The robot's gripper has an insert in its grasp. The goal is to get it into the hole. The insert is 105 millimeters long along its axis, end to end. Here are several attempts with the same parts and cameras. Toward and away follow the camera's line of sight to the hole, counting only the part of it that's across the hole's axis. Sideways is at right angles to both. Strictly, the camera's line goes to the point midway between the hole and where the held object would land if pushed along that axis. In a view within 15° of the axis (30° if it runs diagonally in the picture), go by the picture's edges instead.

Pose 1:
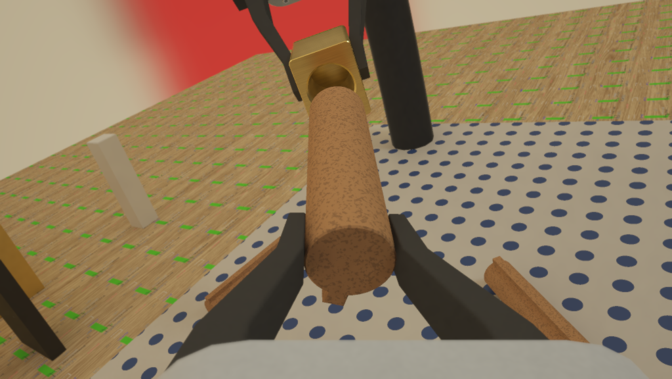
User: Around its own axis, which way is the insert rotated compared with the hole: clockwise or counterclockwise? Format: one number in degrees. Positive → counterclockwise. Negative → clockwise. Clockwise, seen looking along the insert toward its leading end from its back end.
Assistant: -35

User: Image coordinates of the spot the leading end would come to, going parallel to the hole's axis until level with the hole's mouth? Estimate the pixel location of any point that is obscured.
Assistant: (333, 84)

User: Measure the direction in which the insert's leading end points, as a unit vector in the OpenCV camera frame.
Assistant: [-0.03, -0.54, 0.84]

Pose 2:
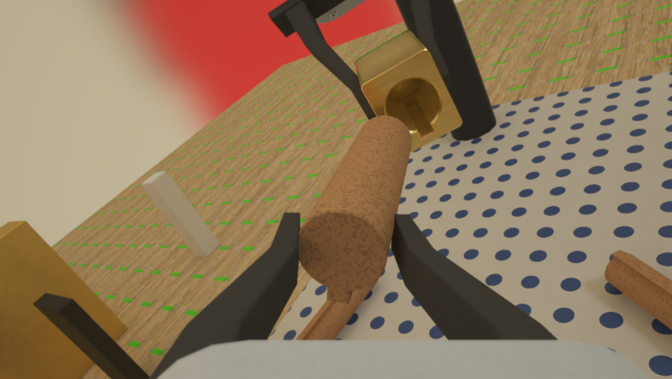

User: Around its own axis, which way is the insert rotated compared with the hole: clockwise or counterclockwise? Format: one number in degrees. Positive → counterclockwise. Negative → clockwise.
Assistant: -33

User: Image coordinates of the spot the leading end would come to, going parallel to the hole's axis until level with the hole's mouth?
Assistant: (382, 135)

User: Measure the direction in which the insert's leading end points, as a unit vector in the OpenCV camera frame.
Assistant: [0.21, -0.39, 0.90]

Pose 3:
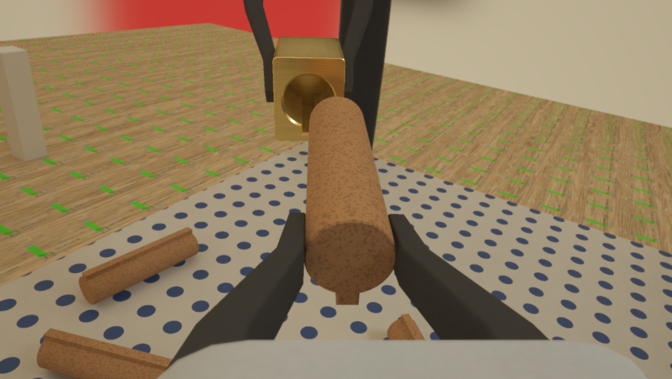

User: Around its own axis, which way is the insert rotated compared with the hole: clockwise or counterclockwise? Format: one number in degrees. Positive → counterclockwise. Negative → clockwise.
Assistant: 0

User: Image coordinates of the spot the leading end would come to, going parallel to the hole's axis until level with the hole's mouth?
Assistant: (334, 109)

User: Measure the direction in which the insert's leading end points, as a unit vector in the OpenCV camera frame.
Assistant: [-0.04, -0.49, 0.87]

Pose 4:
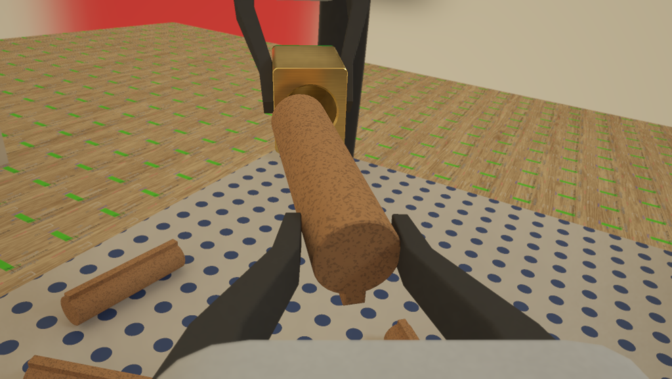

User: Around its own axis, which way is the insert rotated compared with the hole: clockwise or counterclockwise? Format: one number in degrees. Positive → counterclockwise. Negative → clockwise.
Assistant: 0

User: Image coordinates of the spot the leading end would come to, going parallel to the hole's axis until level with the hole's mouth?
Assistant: (297, 113)

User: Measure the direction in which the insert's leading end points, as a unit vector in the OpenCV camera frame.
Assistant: [-0.23, -0.50, 0.84]

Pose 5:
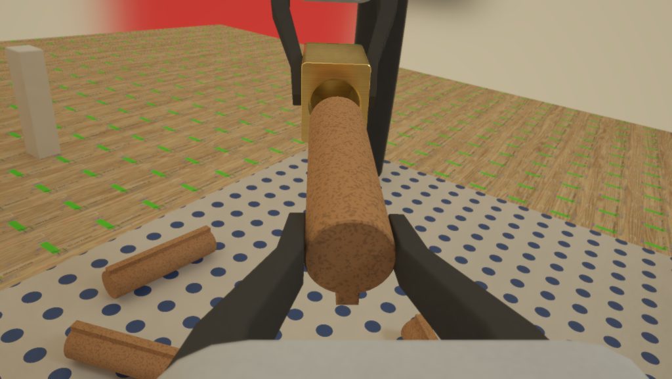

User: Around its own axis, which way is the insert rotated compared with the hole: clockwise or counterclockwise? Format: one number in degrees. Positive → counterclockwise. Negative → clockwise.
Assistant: 0

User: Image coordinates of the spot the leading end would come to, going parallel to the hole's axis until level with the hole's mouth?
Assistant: (334, 105)

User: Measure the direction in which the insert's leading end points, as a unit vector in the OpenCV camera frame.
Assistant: [-0.04, -0.49, 0.87]

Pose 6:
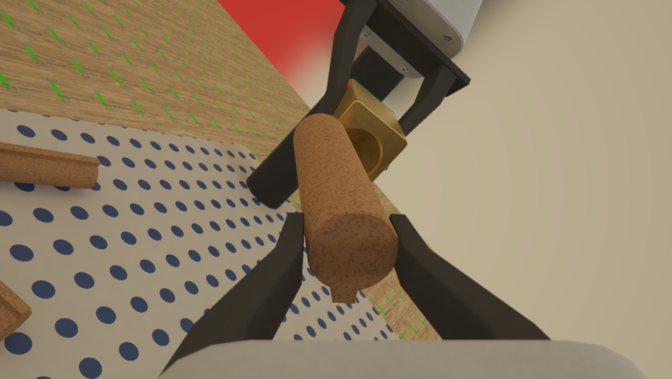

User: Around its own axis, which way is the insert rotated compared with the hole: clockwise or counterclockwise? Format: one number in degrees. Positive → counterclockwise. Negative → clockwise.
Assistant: 31

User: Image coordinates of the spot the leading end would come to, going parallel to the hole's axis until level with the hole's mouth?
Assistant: (320, 138)

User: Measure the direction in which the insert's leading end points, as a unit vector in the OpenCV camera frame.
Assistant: [-0.12, -0.40, 0.91]

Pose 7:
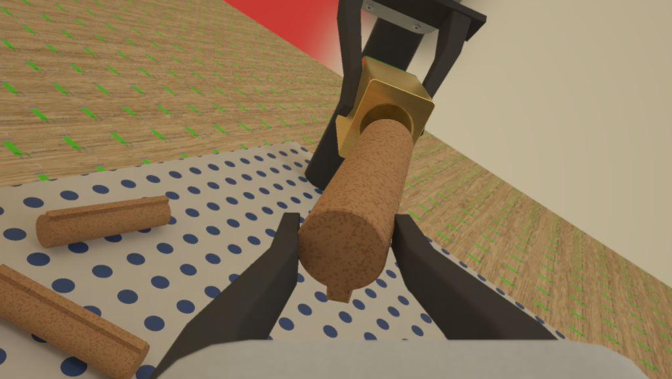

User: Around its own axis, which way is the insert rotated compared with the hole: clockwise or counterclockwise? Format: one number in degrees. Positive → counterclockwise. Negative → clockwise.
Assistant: 20

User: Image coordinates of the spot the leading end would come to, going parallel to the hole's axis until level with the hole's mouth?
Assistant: (383, 135)

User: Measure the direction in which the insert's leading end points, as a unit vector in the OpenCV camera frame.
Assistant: [0.22, -0.37, 0.90]

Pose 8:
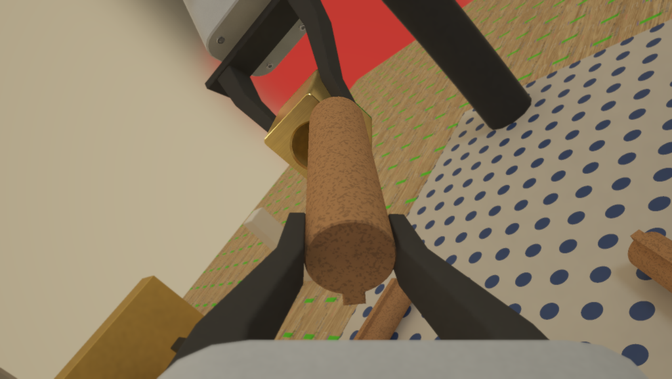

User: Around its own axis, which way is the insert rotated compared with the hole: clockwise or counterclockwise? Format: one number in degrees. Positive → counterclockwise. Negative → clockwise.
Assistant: -42

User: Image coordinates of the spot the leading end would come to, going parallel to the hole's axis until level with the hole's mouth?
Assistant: (336, 121)

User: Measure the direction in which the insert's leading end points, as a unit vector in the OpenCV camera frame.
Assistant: [-0.04, -0.49, 0.87]
